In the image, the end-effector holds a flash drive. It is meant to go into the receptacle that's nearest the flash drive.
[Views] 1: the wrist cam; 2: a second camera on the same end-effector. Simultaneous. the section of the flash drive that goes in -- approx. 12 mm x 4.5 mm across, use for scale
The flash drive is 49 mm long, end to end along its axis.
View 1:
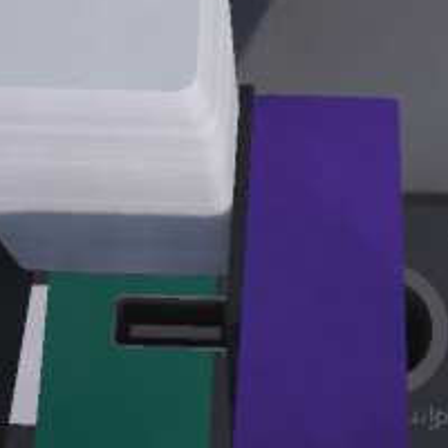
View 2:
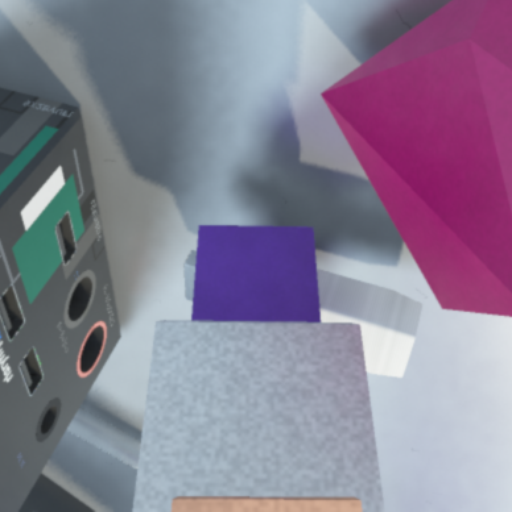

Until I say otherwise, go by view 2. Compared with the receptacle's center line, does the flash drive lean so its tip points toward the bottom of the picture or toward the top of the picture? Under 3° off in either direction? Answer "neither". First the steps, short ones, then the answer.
Tip at (188, 274)
30 mm back along its center line: (323, 314)
If it were straight, that would be at (323, 314)
The difference has a component of 0.3 px toward the bottom of the picture
At about 4.9 px/mm, that's 0.3 / 4.9 = 0.1 mm
Its rear end leans asin(0.1 / 30) = 0° that way
Answer: neither
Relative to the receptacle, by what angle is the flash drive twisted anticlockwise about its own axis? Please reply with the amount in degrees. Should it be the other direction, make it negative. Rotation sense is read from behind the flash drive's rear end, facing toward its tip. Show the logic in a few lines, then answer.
Across its tip, its midline runs from (184, 282) to (192, 267)
Matched to the receptacle, that would run from (184, 282) to (192, 267)
So it's rolled about 0°
Answer: 0
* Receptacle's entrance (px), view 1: (175, 322)
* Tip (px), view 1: (146, 251)
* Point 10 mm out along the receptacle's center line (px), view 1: (167, 301)
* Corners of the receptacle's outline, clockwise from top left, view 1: (117, 296), (236, 300), (234, 348), (114, 344)
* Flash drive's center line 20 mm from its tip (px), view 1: (119, 179)
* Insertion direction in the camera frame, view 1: [-0.01, 0.30, 0.95]
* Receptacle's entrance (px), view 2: (66, 239)
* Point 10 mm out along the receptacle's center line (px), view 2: (106, 250)
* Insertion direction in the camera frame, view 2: [-0.95, -0.25, 0.20]
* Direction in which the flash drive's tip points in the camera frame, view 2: [-0.95, -0.25, 0.21]
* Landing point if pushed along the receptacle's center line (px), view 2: (66, 238)
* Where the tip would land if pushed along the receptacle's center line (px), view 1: (173, 322)
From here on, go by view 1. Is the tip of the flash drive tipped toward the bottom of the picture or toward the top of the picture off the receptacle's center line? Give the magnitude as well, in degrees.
0°
